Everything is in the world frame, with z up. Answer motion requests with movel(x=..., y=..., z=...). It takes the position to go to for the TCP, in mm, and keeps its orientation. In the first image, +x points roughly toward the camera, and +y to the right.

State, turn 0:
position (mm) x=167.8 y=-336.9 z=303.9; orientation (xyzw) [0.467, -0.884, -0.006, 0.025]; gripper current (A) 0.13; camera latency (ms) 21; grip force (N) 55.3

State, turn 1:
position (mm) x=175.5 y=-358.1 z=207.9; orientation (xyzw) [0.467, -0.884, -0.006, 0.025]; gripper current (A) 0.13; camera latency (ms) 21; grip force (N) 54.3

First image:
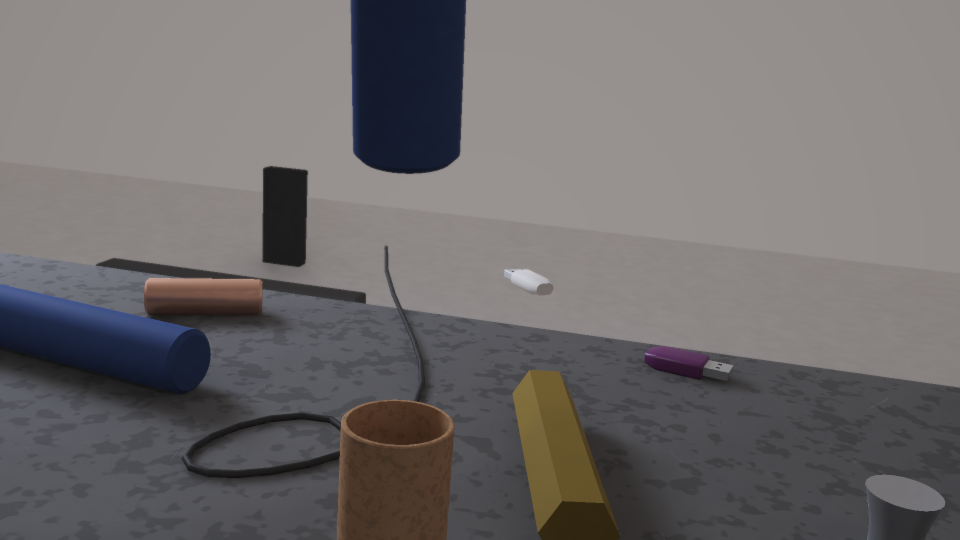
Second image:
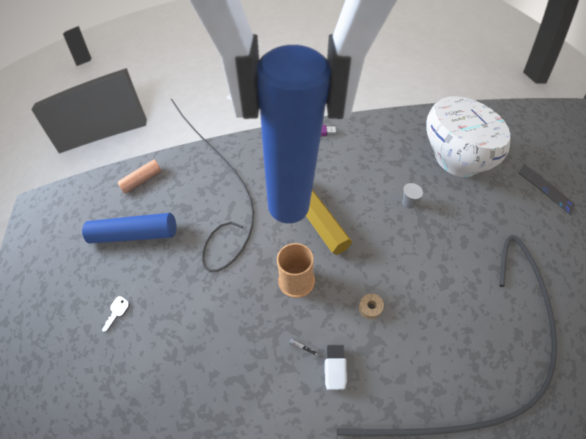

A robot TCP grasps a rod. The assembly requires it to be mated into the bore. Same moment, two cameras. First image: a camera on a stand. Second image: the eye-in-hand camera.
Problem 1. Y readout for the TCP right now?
-358.1 mm
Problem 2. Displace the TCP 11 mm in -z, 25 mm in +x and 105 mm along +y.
movel(x=200.5, y=-253.1, z=196.9)
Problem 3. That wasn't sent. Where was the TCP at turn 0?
x=167.8 y=-336.9 z=303.9
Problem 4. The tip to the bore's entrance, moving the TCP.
movel(x=177.0, y=-356.8, z=136.1)
